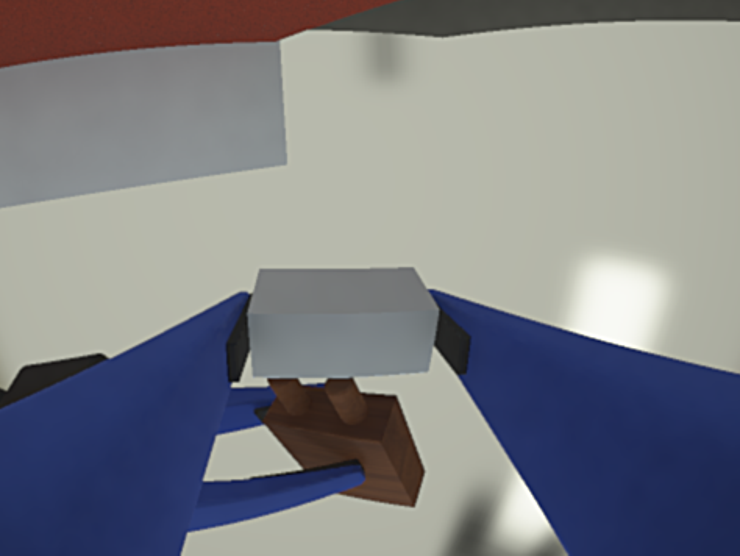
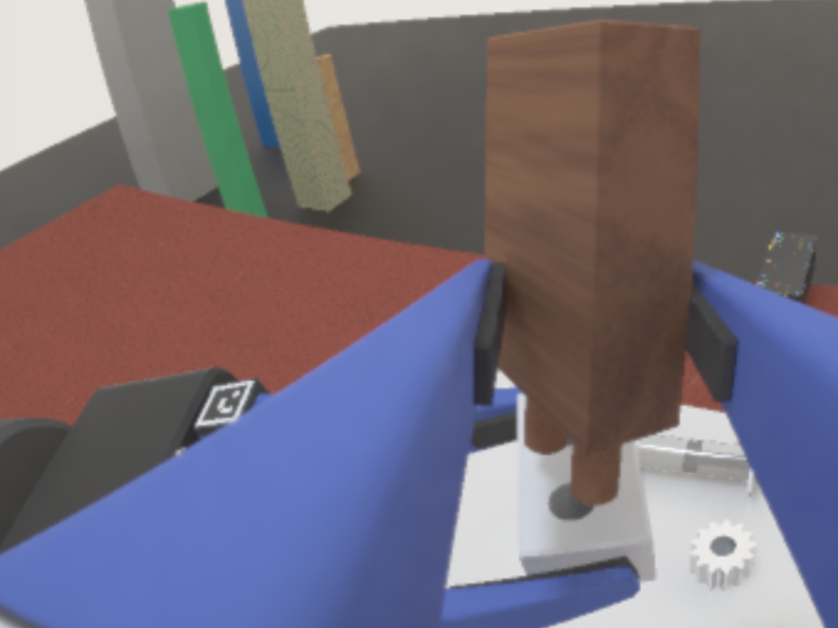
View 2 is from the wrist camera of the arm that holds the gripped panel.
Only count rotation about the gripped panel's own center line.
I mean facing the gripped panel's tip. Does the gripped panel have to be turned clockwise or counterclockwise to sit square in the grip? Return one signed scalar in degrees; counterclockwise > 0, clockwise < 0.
25.9
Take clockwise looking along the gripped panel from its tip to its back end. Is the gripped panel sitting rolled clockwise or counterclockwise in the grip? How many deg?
clockwise, 25.9°
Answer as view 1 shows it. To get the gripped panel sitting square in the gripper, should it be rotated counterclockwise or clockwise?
counterclockwise
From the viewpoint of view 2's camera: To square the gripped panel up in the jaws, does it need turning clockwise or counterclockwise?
clockwise
